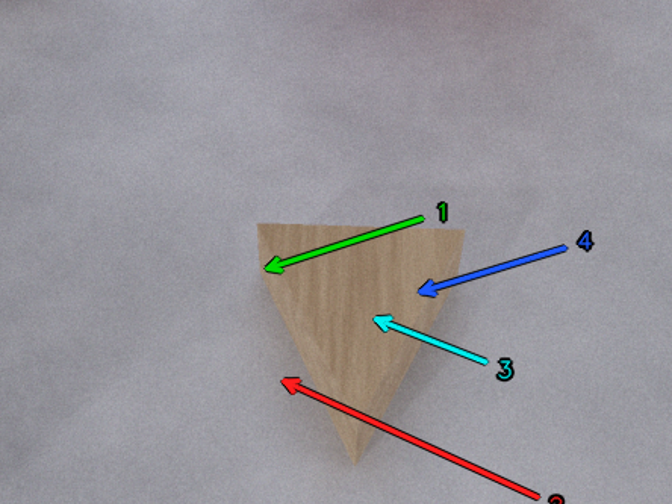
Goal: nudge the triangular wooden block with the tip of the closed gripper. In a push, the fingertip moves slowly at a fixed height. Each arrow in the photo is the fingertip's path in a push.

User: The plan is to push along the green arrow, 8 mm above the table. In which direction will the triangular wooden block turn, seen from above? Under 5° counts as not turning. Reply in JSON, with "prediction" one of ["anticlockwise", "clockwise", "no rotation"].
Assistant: {"prediction": "anticlockwise"}
